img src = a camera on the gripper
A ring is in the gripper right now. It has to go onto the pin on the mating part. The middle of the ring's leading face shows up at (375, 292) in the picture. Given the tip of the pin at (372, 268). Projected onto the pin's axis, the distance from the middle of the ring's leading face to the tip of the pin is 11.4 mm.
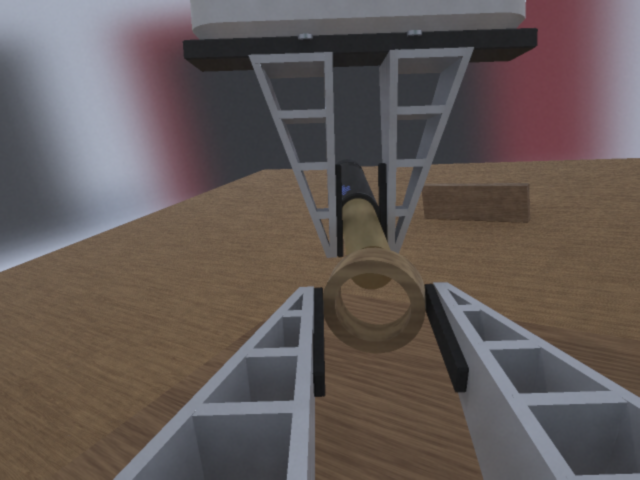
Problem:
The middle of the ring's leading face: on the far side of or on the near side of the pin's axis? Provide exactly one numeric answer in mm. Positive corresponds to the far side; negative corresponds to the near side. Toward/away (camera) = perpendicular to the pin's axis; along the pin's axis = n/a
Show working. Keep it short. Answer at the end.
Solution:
Leading end at (375, 292), pin at (372, 268)
Gap along the axis ≈ 11.4 mm
Pushed straight on, it lands at (371, 275)
Its miss has a component of 6.7 px to the far side
Scale that way ≈ 3.26 px/mm
Offset = 6.7 / 3.26 = 2.1 mm
Answer: 2.1
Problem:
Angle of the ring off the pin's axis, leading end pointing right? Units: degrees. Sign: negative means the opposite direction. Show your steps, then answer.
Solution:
Leading end at (375, 292)
10 mm back along its center line: (371, 310)
If it were straight, that would be at (380, 311)
The difference has a component of 8.4 px left
At about 4.17 px/mm, that's 8.4 / 4.17 = 2.0 mm
Its rear end leans asin(2.0 / 10) = 12° that way, so its leading end points right
Answer: 12
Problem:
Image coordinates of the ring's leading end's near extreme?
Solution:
(364, 248)
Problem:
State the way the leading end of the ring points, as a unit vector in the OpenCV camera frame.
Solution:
[0.20, -0.32, 0.93]
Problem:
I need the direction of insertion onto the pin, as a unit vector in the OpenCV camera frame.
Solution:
[-0.01, -0.32, 0.95]
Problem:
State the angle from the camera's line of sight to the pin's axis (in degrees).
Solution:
24°
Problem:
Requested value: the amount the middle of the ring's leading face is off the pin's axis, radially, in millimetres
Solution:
2.2 mm
